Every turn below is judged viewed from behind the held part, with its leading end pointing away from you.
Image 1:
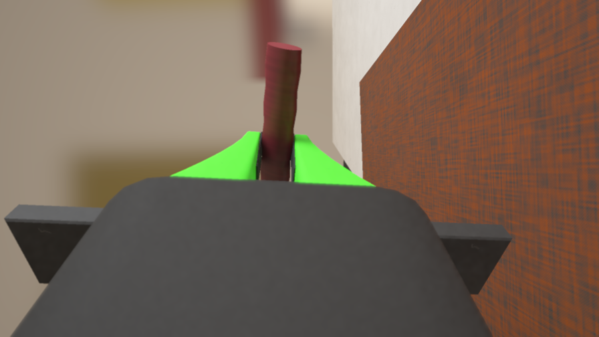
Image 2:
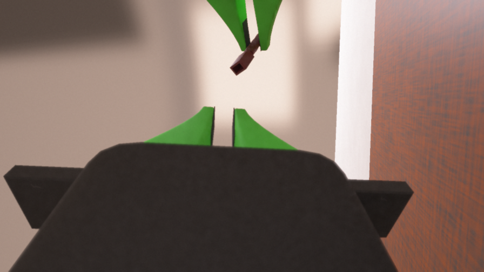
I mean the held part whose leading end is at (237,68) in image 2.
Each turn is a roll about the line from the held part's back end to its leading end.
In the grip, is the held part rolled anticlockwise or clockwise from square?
clockwise
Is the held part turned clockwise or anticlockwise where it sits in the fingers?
clockwise
